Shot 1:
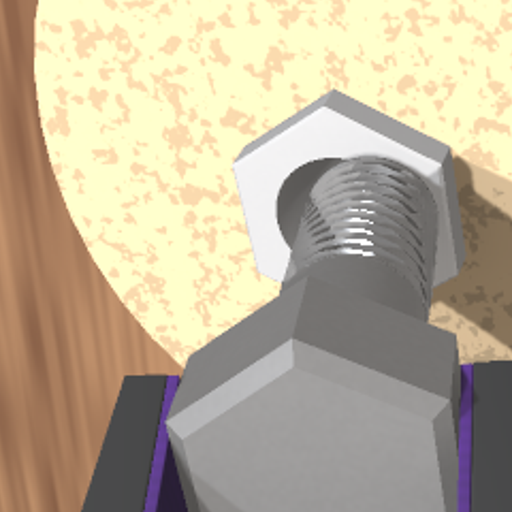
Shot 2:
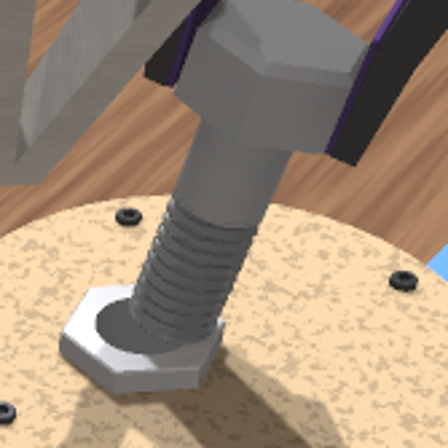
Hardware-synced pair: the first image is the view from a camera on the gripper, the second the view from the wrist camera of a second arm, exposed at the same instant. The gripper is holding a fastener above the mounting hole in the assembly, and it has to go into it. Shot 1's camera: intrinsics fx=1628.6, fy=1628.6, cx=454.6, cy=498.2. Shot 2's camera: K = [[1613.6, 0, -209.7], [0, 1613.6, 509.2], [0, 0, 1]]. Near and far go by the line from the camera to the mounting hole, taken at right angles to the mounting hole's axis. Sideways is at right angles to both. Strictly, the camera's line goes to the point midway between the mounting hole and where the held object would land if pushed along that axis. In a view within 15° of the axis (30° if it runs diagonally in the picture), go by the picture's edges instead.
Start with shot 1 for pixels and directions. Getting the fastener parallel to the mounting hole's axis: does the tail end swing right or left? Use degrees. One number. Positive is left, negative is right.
7

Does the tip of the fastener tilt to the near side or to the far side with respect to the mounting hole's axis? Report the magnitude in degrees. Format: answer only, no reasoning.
Far side, 10 degrees

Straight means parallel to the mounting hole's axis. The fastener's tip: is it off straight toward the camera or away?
Away, by 10°.

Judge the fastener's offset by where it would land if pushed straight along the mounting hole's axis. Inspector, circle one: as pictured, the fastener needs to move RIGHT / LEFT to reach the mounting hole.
Left

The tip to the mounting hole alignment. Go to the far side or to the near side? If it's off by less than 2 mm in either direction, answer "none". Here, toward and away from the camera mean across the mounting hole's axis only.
Far side

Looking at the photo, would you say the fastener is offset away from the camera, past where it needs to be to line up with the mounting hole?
No
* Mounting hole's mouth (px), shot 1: (344, 222)
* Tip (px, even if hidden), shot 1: (372, 217)
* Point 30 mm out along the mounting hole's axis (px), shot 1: (265, 371)
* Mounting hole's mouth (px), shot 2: (143, 325)
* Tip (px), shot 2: (170, 318)
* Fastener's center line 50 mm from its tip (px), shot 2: (276, 65)
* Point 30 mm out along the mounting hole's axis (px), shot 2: (162, 179)
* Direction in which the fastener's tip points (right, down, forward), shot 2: [-0.17, 0.71, 0.69]
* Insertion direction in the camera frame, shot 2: [0.04, 0.73, 0.69]
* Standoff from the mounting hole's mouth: 1.7 mm
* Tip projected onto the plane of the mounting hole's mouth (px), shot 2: (168, 326)
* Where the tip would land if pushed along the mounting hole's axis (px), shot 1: (376, 209)

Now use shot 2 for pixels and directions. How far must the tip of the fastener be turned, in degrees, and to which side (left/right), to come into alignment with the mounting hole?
12 degrees, right
